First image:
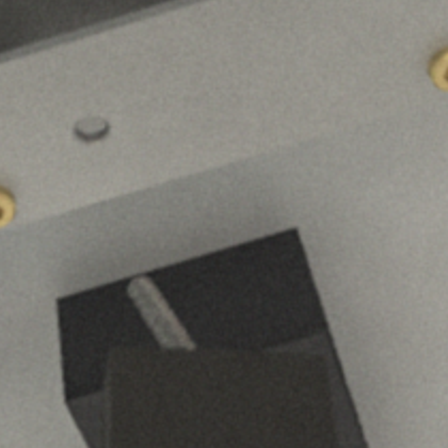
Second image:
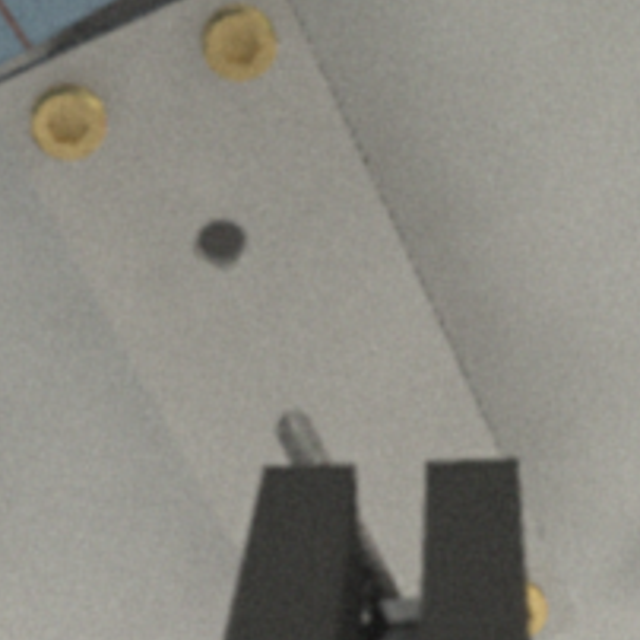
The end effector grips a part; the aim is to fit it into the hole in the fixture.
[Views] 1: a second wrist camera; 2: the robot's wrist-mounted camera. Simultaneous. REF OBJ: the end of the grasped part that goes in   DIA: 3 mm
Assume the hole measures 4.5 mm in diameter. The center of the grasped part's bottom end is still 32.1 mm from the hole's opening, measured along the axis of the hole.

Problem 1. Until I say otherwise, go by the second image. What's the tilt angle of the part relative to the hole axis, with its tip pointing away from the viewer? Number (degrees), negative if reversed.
-15
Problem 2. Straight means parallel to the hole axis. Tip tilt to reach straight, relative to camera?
15° away from the camera.
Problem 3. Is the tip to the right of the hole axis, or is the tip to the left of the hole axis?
right
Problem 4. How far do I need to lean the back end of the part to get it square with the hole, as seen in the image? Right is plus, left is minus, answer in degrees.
-10°
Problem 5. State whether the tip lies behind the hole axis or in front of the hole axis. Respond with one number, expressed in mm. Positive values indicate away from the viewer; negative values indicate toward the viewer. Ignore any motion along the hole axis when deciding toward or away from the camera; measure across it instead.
3.0
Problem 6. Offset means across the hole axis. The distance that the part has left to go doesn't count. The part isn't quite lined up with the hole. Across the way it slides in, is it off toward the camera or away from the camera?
away
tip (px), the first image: (140, 286)
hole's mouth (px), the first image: (92, 131)
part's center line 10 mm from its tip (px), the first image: (172, 337)
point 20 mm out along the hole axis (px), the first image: (105, 233)
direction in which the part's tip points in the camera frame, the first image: [-0.33, -0.31, 0.89]
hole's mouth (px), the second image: (222, 245)
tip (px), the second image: (290, 423)
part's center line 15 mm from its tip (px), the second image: (355, 548)
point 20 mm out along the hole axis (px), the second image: (237, 333)
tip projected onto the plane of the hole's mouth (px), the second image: (257, 269)
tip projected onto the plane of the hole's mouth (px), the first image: (113, 113)
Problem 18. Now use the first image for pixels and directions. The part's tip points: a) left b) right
a
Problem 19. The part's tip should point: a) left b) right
b
